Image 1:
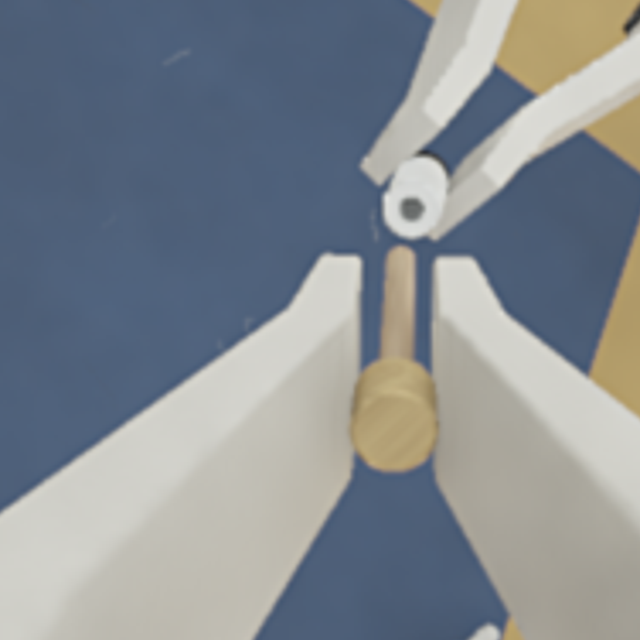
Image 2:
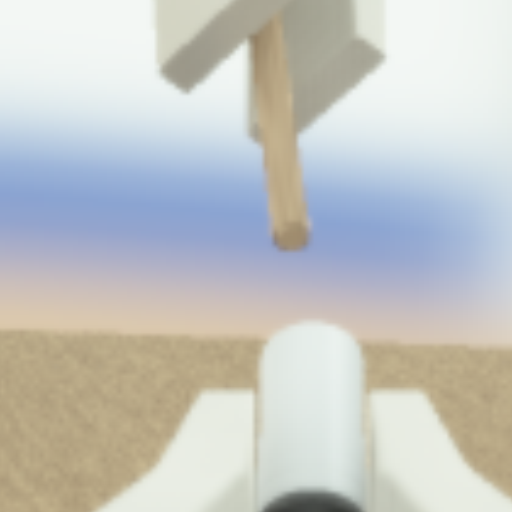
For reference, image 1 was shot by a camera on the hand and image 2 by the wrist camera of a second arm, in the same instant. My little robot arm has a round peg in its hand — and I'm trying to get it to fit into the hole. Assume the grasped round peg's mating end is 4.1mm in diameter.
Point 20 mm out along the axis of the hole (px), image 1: [401, 237]
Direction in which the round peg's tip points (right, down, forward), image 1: [0.00, -0.30, 0.95]
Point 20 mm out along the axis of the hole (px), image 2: [312, 225]
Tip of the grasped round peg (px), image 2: [291, 240]
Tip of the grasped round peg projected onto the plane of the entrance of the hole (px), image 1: [411, 227]

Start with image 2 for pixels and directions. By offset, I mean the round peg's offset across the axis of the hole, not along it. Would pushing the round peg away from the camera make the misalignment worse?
Yes
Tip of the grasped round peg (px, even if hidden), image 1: [400, 258]

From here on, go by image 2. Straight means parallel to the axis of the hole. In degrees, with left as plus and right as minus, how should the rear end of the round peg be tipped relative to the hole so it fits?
-5°
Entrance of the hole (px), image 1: [411, 209]
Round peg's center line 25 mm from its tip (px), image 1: [398, 317]
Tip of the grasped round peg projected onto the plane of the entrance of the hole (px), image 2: [290, 374]
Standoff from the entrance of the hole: 20.5 mm
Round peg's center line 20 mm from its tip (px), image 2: [277, 125]
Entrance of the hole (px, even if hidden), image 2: [312, 357]

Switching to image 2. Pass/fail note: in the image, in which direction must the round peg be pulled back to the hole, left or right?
Right

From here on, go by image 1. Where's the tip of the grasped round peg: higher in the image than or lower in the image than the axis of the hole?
Lower

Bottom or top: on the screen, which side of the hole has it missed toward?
bottom
